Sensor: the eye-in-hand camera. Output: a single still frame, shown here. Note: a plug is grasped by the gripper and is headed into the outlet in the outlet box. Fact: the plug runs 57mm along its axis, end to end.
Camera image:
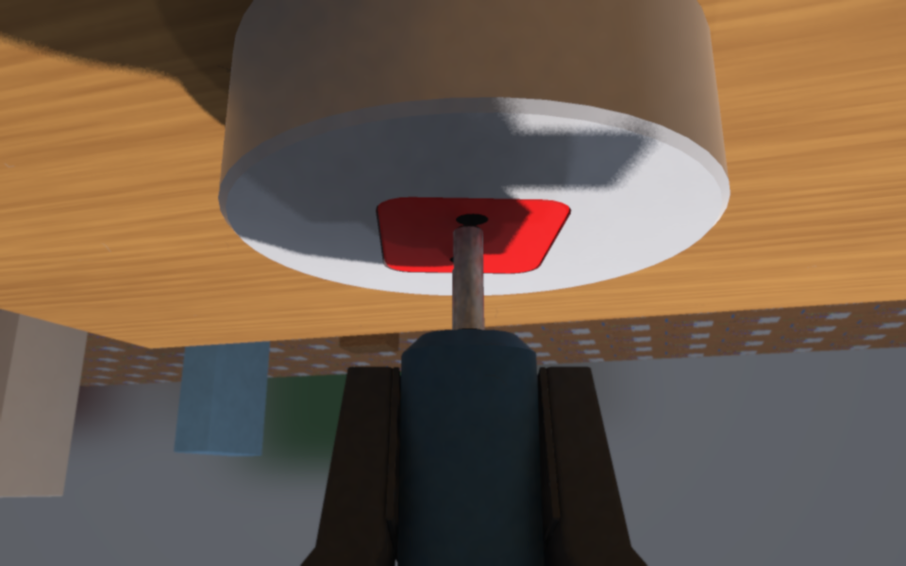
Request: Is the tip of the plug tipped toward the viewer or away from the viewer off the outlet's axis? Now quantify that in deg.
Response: 0°

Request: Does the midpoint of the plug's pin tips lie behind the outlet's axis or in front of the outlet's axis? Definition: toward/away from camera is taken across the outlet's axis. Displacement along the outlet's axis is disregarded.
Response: behind

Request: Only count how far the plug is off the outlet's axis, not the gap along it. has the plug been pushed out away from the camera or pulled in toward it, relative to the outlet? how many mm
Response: pushed out away from the camera, 0.9 mm

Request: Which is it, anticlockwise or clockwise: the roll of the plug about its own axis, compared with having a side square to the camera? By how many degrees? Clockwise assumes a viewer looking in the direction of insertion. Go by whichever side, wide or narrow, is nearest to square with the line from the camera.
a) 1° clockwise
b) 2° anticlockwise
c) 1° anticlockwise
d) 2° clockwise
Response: d
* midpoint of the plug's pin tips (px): [466, 249]
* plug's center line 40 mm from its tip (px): [468, 509]
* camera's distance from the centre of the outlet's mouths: 11.1 cm
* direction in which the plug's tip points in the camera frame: [0.00, -0.96, 0.28]
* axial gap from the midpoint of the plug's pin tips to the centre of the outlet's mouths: 1.1 mm
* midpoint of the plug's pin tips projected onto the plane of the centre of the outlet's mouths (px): [466, 243]
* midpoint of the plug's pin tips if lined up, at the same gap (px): [467, 247]
